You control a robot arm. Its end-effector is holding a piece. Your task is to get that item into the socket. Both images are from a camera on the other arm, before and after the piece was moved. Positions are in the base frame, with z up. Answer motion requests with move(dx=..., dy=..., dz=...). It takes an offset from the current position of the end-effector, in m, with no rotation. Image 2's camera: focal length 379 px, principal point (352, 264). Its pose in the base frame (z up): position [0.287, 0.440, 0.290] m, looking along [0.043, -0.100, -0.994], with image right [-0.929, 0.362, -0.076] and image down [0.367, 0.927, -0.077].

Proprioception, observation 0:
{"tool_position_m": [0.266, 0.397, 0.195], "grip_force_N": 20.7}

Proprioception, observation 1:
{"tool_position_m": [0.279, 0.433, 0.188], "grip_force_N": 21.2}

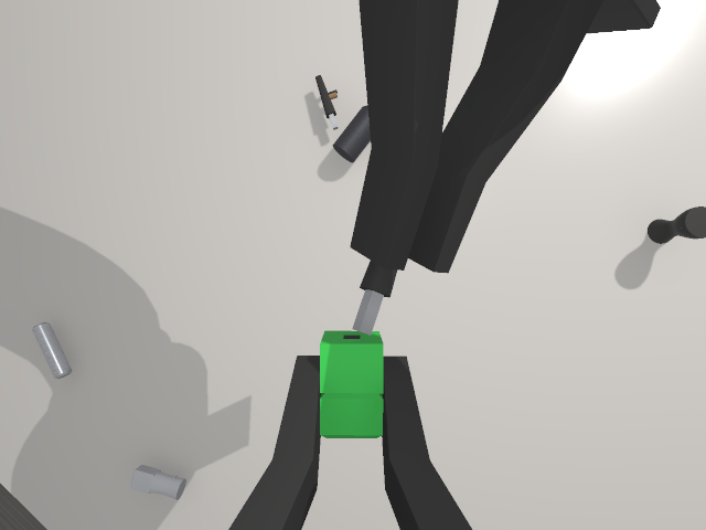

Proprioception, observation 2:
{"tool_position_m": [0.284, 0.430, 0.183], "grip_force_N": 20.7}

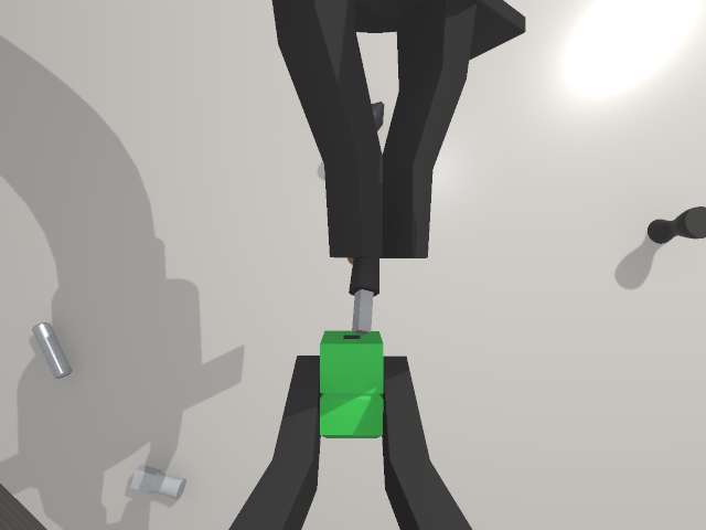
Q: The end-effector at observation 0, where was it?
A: [0.266, 0.397, 0.195]
